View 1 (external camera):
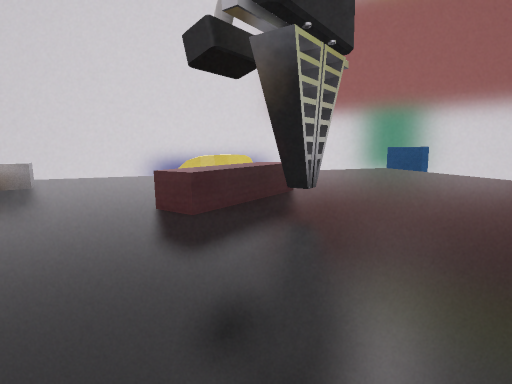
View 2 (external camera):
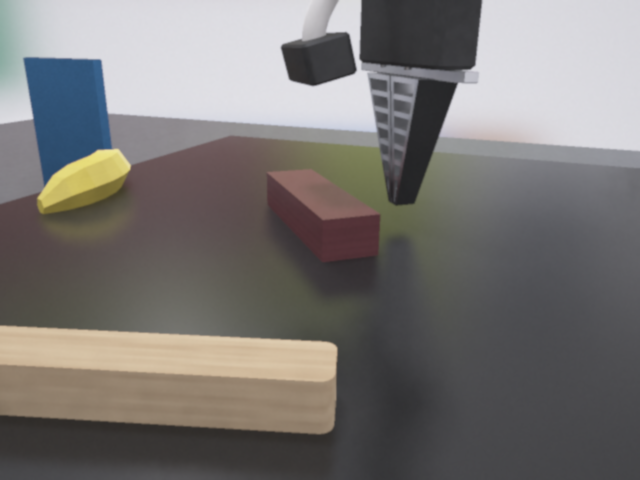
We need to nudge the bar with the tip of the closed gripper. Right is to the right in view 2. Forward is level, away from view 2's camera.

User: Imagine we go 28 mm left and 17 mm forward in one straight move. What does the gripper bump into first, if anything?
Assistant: Nothing
